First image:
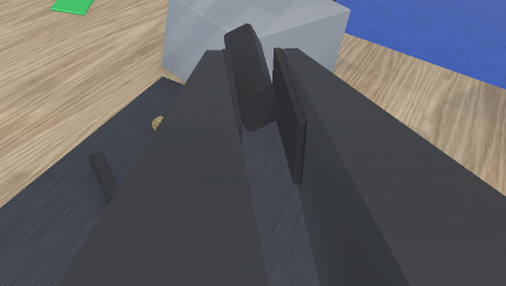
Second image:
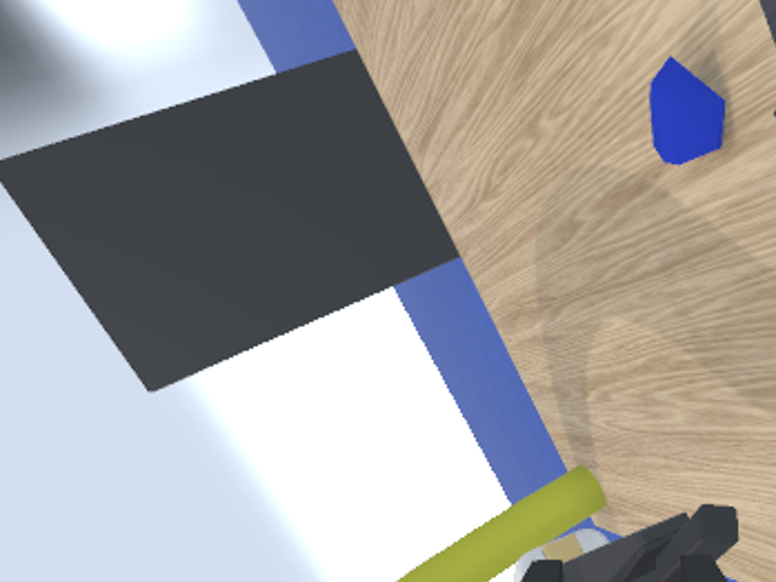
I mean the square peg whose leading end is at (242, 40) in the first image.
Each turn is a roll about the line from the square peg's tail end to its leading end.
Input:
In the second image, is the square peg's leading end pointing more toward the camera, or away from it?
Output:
toward
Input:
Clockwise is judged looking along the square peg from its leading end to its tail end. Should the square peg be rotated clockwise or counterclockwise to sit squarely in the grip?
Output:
counterclockwise
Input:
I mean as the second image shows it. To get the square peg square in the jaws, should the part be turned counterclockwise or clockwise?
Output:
counterclockwise
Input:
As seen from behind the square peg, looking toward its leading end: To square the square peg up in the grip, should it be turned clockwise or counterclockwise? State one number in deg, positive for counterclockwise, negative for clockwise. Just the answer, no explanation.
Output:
-28
